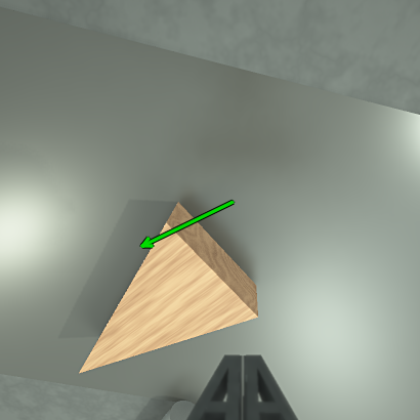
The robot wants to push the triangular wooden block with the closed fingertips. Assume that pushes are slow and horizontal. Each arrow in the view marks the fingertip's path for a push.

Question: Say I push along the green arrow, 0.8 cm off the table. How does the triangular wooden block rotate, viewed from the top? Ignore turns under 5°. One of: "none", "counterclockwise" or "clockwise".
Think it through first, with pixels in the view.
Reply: The push goes from (232, 202) to (142, 245).
In the view, it goes mostly left.
The center of mass is at (171, 293). Projected to the push's height, it's at (173, 285).
The push's line passes above the center of mass.
Pushing left, above the center of mass, turns it counterclockwise.
Answer: counterclockwise
